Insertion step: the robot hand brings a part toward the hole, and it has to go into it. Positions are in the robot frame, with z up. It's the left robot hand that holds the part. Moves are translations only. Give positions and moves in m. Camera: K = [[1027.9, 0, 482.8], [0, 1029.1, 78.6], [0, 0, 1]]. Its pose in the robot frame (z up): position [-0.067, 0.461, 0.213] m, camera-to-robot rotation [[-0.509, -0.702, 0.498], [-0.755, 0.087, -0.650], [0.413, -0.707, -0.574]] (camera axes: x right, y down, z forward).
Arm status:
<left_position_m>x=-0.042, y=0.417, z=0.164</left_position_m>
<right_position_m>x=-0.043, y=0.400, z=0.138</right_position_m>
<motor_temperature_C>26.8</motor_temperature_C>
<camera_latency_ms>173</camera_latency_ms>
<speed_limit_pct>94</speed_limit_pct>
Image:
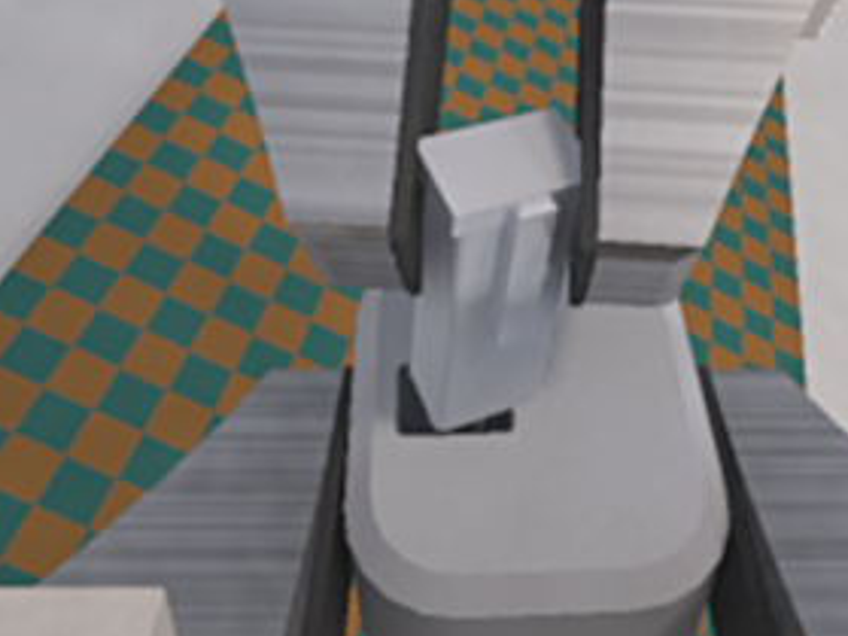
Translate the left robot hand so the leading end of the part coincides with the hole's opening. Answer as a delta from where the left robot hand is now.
x=0.000, y=0.001, z=-0.001
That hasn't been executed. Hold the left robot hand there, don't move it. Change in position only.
x=0.000, y=0.000, z=0.000
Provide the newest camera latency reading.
173 ms
